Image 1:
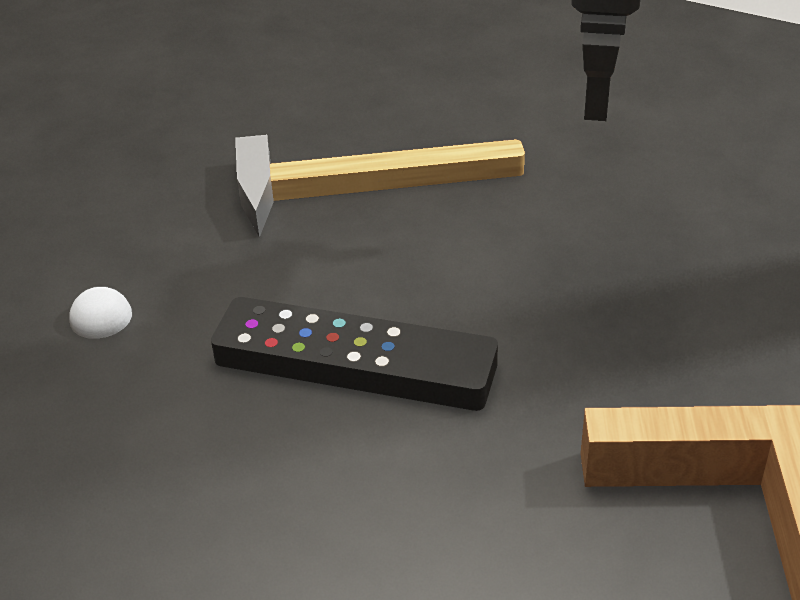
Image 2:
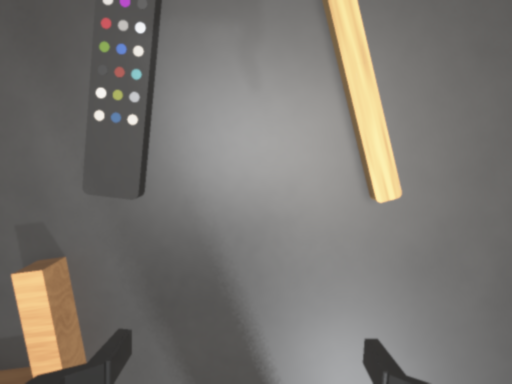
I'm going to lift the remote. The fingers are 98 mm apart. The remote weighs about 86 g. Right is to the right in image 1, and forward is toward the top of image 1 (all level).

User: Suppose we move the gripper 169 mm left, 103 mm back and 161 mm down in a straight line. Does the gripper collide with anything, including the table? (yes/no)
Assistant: yes
